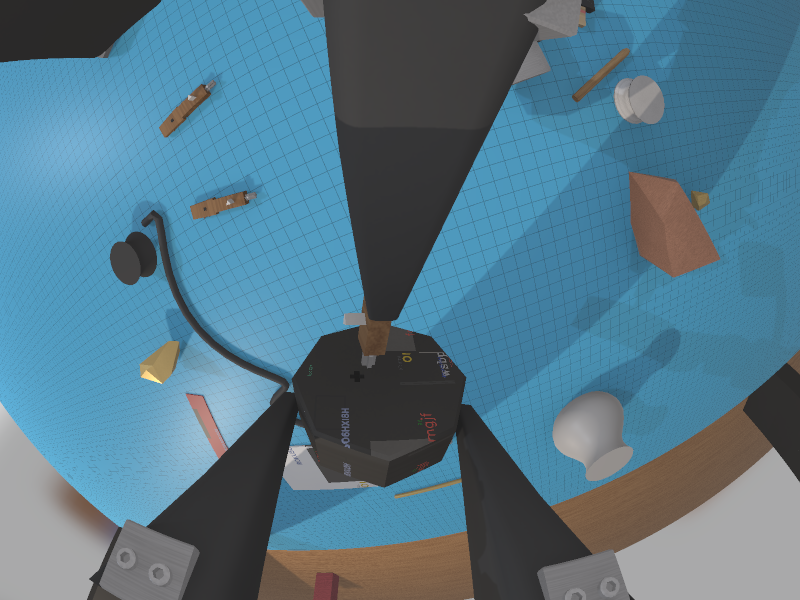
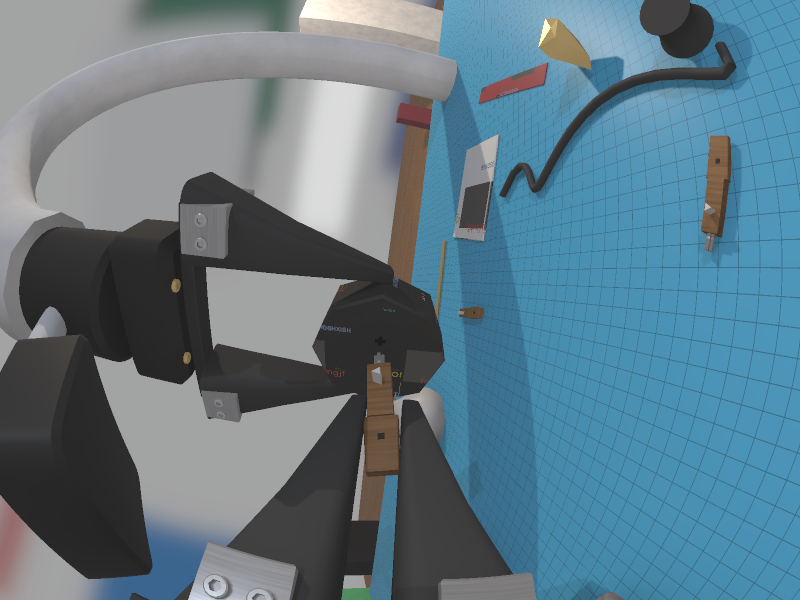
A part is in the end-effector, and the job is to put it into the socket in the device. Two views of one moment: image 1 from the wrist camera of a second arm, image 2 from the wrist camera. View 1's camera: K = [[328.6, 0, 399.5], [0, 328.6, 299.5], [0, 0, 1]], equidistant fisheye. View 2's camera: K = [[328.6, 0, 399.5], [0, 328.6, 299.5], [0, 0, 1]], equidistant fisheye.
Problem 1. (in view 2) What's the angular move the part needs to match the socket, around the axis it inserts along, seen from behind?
10 degrees clockwise

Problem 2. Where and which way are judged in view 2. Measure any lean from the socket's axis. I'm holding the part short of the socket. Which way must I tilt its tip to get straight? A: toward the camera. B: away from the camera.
B

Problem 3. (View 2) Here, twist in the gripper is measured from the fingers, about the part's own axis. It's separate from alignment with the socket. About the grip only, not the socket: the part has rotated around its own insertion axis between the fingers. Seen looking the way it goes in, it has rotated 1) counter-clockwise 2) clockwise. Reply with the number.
1

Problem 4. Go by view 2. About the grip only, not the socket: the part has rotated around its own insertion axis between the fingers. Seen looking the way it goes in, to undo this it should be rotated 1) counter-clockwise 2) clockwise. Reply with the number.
2

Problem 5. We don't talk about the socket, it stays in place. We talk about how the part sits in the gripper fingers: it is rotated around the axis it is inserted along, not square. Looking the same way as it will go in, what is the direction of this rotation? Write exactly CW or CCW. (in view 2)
CCW

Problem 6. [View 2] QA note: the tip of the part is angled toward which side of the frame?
Left

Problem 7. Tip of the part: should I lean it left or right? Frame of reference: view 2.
Right.

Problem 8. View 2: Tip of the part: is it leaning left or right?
Left.

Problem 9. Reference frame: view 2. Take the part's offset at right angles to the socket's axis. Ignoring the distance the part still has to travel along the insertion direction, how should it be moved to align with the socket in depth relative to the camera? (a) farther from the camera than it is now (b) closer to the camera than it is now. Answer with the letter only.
b
